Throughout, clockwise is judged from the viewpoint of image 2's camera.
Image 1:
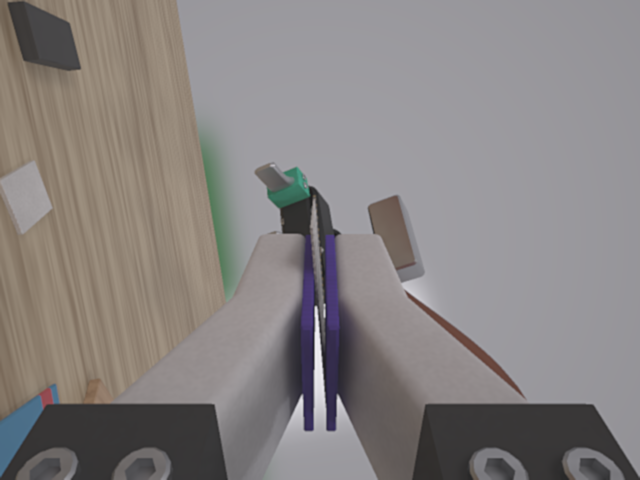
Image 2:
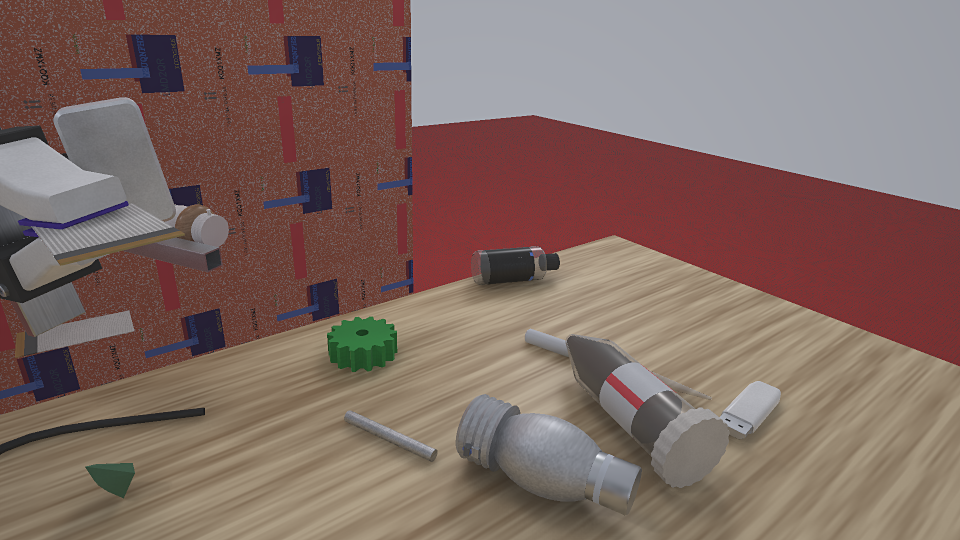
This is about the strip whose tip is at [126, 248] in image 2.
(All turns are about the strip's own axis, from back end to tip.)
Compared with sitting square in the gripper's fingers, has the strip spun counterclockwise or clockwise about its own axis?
Clockwise
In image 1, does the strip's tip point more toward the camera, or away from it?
Away
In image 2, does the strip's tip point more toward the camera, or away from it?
Toward
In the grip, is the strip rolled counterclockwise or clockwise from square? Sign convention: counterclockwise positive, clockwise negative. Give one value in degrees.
-5
